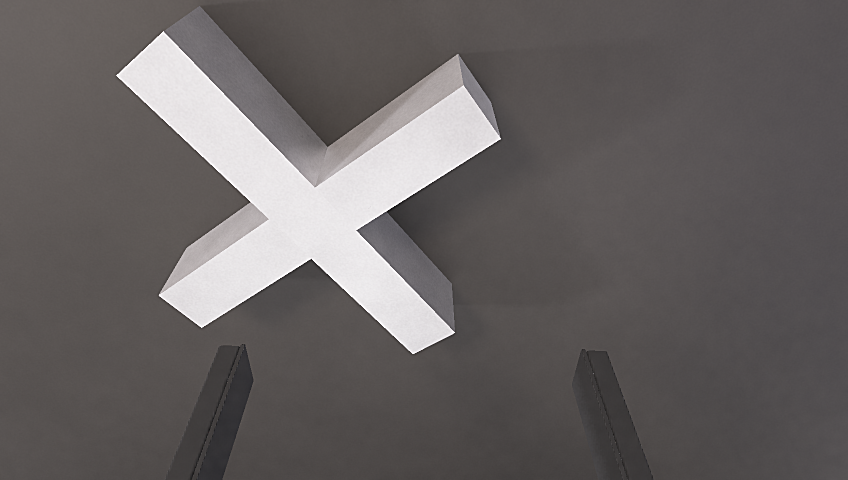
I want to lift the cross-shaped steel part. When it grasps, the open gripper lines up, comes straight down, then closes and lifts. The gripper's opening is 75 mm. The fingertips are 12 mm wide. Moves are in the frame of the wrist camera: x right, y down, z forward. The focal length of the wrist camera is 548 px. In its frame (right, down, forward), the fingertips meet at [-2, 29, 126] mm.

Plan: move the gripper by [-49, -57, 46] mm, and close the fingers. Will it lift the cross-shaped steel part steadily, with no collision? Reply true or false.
false

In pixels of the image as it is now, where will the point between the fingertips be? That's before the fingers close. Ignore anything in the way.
[259, 148]

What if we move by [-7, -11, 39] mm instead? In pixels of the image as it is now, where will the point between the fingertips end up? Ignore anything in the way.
[392, 299]

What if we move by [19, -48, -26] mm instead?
[513, 135]

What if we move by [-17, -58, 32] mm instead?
[357, 137]
